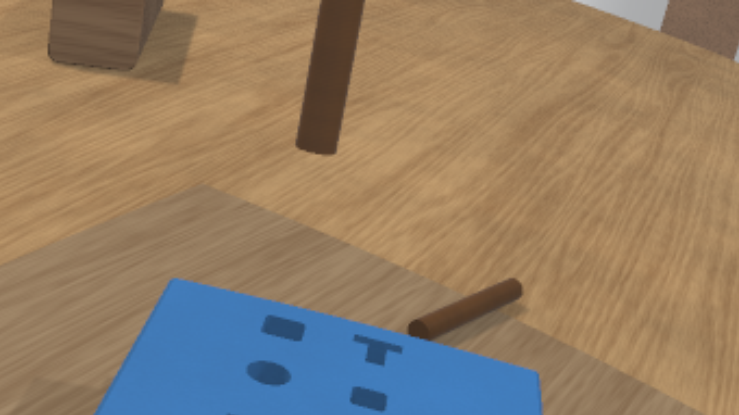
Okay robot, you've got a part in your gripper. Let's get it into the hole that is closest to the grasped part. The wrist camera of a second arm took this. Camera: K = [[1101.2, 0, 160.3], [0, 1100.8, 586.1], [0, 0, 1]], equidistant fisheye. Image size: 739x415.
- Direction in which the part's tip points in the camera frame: [-0.12, 0.78, 0.61]
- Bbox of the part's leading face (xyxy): [295, 142, 336, 155]
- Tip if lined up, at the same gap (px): (316, 150)
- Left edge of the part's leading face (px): (295, 144)
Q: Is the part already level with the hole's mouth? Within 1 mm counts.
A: No
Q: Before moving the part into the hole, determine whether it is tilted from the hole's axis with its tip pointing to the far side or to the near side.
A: Near side
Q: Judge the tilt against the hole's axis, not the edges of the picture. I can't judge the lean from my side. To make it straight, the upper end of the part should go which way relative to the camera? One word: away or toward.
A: toward
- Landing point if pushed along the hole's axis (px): (268, 370)
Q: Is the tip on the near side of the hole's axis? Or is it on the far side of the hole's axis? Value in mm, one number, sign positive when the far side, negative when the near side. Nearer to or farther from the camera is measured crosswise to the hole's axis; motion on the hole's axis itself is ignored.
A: 0.9
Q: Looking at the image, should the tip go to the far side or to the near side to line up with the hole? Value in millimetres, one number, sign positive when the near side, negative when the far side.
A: 0.9
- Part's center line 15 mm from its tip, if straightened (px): (334, 59)
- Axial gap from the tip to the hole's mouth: 41.4 mm
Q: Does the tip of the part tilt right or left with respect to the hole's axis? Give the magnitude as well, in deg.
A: 1° right
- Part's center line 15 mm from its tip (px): (332, 57)
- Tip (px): (315, 148)
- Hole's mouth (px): (268, 373)
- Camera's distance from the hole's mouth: 19.2 cm
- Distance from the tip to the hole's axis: 0.9 mm
